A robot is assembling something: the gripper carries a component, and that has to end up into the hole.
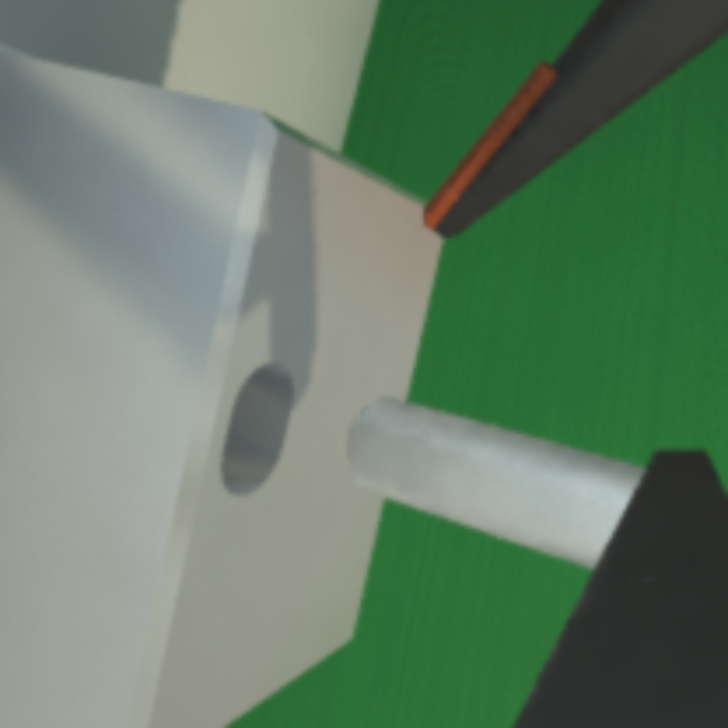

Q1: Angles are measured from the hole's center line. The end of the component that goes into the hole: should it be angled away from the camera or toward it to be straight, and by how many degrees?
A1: Toward the camera, 21°

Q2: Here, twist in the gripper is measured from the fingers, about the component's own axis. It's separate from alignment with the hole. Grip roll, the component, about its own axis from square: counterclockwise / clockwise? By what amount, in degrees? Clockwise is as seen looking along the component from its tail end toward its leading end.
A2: Clockwise, 17 deg

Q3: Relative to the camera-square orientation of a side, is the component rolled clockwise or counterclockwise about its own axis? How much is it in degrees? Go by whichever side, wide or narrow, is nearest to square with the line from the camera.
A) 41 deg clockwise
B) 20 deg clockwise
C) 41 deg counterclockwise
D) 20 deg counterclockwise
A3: D

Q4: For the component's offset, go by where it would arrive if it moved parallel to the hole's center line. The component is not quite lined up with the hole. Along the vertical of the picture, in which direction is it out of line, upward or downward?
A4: Upward

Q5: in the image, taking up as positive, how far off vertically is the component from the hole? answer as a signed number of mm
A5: +3 mm

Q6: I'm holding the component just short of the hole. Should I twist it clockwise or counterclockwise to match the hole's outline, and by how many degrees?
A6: Clockwise, 7 degrees.

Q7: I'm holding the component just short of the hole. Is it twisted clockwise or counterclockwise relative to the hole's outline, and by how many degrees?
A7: Counterclockwise, 7 degrees.

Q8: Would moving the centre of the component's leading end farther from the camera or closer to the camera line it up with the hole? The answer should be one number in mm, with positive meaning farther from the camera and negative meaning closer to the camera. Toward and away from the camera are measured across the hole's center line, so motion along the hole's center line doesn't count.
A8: -5

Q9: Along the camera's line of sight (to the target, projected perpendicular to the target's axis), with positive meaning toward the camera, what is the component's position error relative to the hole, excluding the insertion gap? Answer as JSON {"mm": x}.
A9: {"mm": -5}
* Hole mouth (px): (259, 428)
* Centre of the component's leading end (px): (362, 438)
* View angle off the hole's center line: 60 deg
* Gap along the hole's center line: 15 mm
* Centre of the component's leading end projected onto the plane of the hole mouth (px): (280, 417)
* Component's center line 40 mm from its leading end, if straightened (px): (590, 496)
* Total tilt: 21 deg
